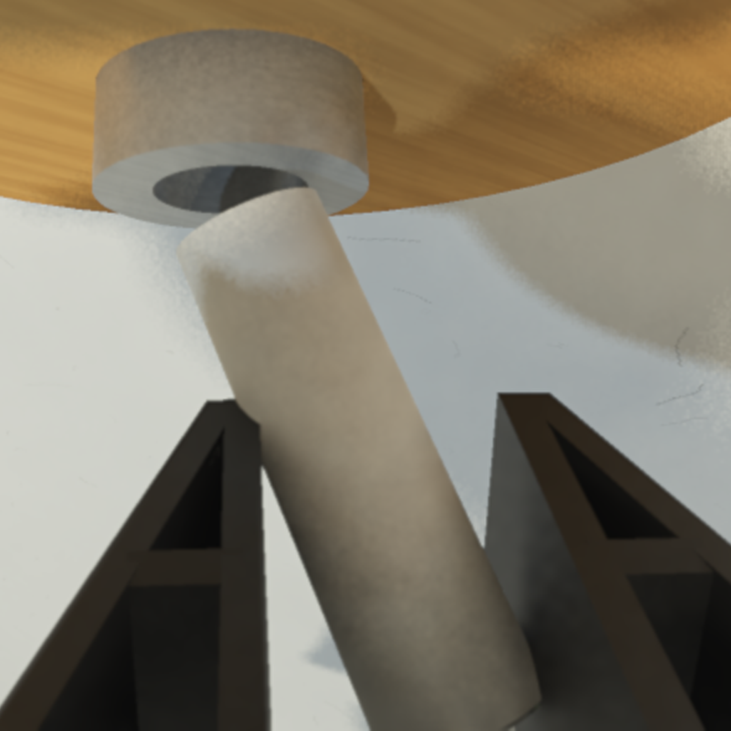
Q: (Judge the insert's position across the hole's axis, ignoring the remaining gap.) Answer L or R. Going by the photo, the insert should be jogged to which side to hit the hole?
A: L
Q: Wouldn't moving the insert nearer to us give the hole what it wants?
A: No
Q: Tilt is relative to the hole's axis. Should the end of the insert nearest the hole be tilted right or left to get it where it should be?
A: right
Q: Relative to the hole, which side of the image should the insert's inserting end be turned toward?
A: Right
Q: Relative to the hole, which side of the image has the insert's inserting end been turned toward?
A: Left
